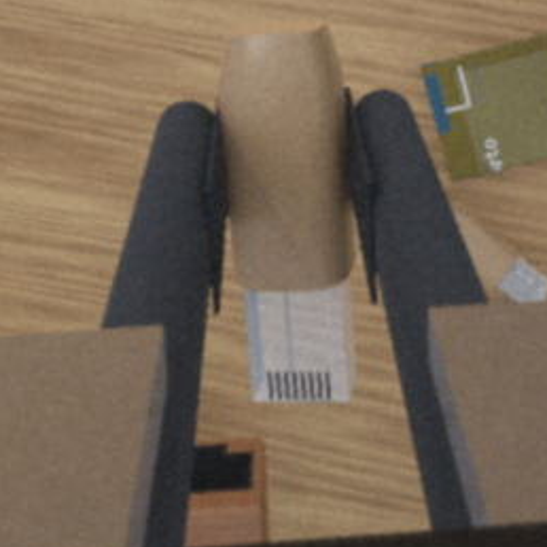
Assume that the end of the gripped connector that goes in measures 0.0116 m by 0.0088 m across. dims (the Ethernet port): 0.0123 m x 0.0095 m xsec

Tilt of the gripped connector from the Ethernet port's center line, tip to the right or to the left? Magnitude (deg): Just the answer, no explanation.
right, 1°

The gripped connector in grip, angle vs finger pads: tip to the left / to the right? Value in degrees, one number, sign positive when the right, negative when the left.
1

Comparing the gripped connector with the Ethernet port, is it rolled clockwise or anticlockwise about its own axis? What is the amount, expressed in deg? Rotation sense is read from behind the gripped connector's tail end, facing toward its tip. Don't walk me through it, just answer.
clockwise, 12°

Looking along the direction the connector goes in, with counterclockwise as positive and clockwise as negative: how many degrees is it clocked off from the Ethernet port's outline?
-12°

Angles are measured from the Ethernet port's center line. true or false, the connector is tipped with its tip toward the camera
true

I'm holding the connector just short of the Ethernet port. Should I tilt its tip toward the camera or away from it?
Away from the camera.

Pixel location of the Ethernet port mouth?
(199, 473)

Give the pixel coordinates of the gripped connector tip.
(305, 391)

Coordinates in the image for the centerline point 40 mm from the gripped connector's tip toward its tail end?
(280, 68)

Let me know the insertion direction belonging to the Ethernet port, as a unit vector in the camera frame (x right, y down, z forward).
[0.04, 0.97, 0.23]

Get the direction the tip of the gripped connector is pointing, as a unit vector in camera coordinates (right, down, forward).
[0.07, 0.99, 0.14]

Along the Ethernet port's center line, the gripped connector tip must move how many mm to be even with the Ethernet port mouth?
10.2 mm

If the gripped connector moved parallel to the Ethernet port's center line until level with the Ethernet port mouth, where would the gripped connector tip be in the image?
(309, 466)

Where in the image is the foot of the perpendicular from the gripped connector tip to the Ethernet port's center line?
(193, 398)
